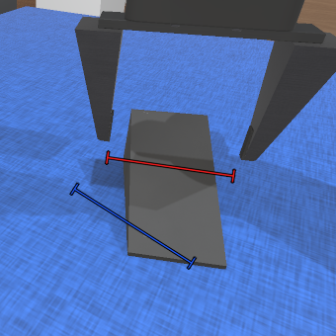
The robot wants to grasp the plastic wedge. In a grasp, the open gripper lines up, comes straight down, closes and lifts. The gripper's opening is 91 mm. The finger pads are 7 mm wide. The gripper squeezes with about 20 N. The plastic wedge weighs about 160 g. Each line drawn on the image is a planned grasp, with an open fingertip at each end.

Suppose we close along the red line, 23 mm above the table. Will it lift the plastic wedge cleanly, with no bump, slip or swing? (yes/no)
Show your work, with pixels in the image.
Open fingertips: [107, 157] and [233, 175]
Way in: clear.
The fingers overlap it by 13 mm from their tips.
Width at the pads: 59 mm
Once gripped, the pads press on it about 5° from head-on.
Weight: about 160 g
Center of mass: [166, 173], 1 mm horizontally from the middle of where it's gripped
The pads can hold that.
Answer: yes
